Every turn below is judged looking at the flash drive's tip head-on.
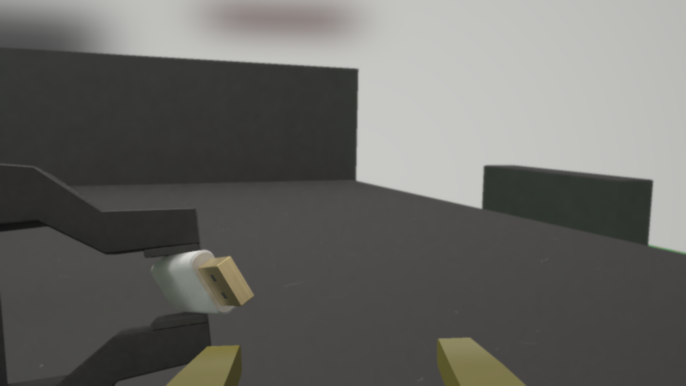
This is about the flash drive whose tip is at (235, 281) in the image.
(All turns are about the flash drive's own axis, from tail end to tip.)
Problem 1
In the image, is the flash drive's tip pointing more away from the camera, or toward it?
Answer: toward
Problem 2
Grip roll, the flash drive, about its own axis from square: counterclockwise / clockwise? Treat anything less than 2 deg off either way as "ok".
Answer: counterclockwise
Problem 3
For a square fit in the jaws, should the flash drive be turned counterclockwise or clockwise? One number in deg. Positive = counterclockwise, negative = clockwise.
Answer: -26.4
